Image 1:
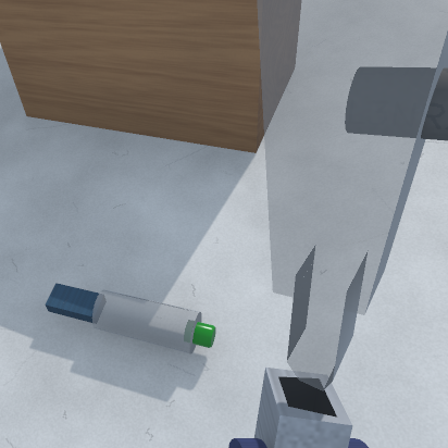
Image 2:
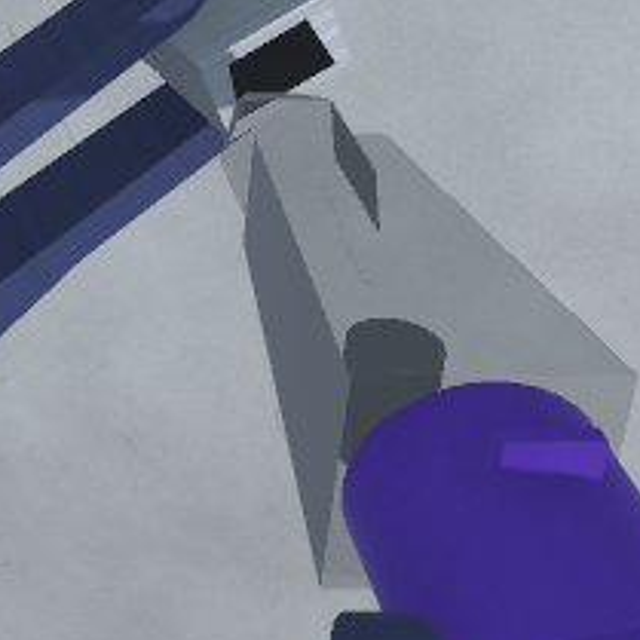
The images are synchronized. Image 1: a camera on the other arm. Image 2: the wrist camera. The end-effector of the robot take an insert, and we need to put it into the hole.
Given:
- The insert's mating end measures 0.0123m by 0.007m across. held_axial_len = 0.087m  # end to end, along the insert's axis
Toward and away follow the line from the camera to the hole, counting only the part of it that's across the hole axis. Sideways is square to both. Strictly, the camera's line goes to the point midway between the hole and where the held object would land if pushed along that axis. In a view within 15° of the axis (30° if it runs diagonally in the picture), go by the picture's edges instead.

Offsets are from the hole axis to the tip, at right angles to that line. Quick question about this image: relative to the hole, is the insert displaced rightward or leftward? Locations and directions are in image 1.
It's displaced rightward.
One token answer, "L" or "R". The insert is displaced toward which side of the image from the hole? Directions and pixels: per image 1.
R
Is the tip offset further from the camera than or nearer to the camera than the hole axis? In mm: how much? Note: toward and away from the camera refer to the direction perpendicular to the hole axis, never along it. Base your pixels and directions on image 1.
nearer, 4.6 mm
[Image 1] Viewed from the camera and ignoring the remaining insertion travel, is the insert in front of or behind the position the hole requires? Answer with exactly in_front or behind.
in_front
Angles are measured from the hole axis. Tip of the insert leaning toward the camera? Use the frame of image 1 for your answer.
No
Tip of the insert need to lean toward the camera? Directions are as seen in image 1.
Yes
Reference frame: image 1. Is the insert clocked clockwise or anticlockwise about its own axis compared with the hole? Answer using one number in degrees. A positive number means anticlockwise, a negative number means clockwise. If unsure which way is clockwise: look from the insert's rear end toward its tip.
-26
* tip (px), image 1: (316, 374)
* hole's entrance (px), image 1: (305, 393)
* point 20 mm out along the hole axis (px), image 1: (325, 287)
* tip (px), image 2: (269, 109)
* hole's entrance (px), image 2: (277, 66)
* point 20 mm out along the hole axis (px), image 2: (375, 142)
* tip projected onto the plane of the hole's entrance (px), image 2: (241, 86)
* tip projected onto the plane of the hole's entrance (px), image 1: (309, 408)
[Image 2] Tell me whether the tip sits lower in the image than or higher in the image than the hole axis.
lower
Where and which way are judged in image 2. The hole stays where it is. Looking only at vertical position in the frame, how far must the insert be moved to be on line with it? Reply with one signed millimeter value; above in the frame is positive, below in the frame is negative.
+4.2 mm
